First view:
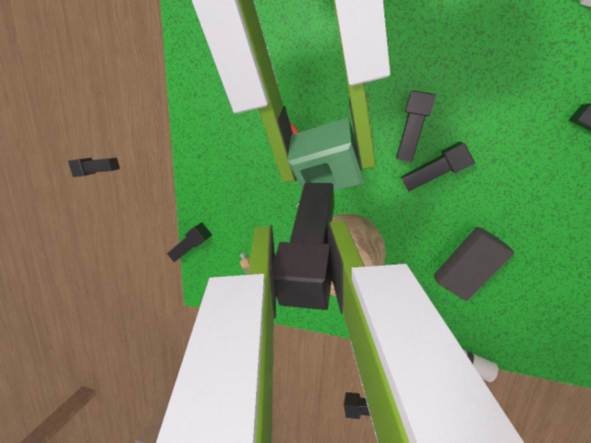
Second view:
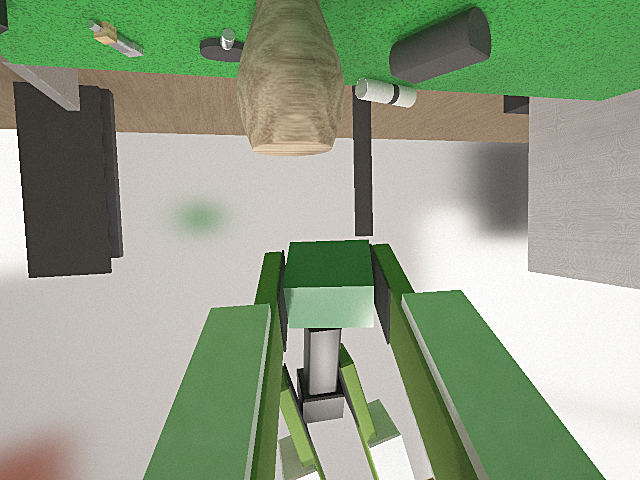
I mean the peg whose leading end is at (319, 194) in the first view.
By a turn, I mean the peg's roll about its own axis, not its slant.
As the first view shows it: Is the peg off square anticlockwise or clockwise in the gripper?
anticlockwise
